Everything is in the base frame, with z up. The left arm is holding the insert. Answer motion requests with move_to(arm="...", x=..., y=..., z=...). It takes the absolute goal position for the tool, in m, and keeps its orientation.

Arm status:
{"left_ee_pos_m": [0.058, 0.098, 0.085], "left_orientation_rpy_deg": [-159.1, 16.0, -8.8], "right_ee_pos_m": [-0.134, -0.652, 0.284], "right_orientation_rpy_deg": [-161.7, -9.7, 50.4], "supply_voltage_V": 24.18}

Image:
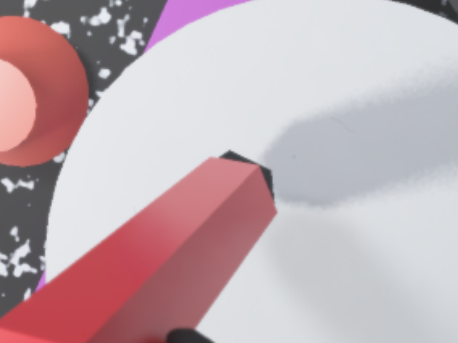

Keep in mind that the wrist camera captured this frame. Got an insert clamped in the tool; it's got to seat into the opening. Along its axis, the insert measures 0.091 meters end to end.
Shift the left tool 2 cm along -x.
move_to(arm="left", x=0.038, y=0.098, z=0.085)

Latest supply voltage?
24.18 V
